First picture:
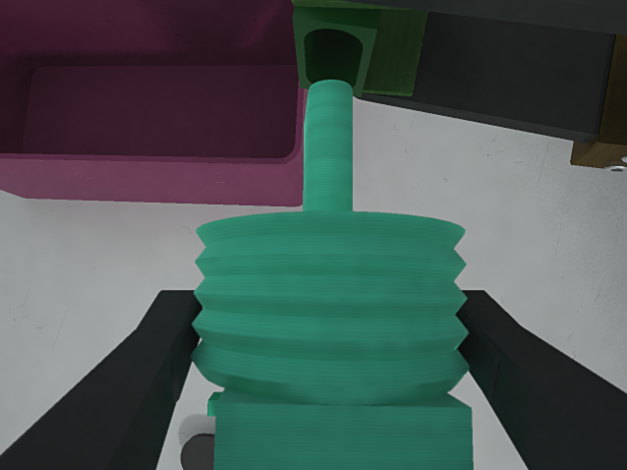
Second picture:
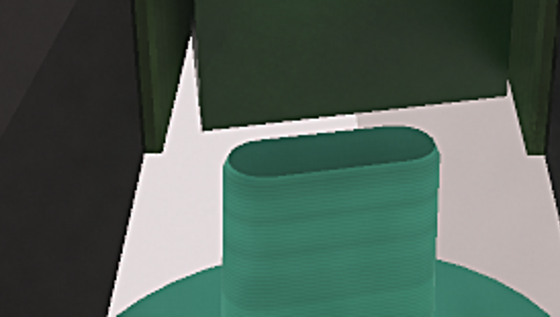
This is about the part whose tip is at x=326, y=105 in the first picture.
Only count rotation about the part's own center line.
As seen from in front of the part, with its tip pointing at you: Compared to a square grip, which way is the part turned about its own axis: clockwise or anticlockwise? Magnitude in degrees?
0 degrees
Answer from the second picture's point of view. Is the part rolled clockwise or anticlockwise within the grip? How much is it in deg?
0 degrees
